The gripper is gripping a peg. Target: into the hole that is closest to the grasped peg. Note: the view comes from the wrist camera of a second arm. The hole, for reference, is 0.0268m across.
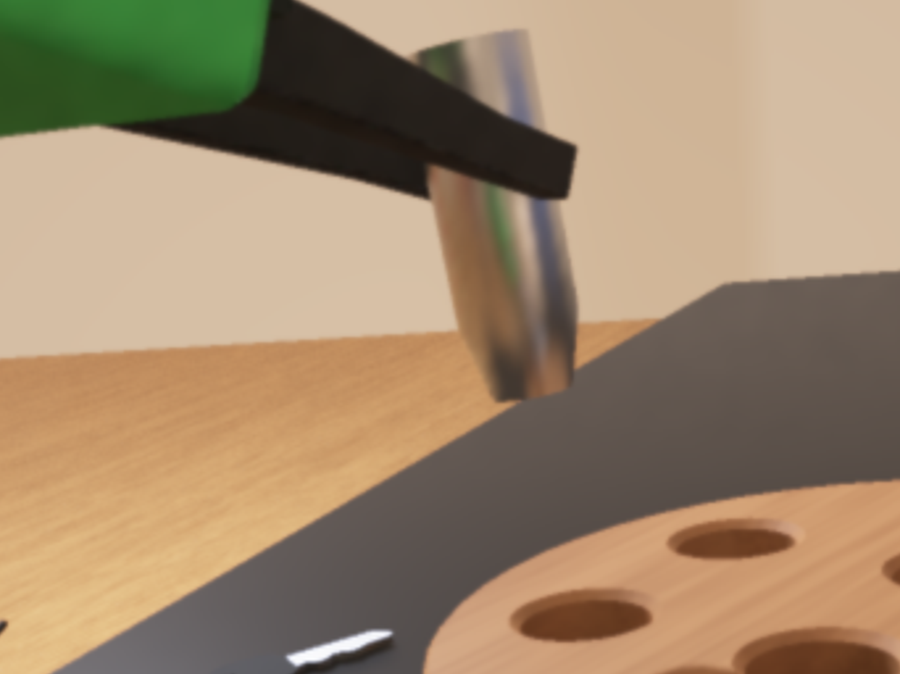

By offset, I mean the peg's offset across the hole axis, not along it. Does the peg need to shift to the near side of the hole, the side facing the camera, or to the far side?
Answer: near

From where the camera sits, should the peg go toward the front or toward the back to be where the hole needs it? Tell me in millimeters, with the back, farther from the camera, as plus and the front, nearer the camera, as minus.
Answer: -3.4 mm

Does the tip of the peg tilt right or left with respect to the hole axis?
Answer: Right
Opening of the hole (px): (585, 613)
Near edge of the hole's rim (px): (588, 637)
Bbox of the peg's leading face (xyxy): [492, 382, 572, 402]
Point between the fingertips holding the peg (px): (499, 175)
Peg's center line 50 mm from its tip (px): (480, 123)
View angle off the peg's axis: 82 degrees
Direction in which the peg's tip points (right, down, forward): [0.20, 0.94, 0.27]
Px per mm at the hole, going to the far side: 1.7
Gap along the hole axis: 44.9 mm
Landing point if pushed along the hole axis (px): (556, 611)
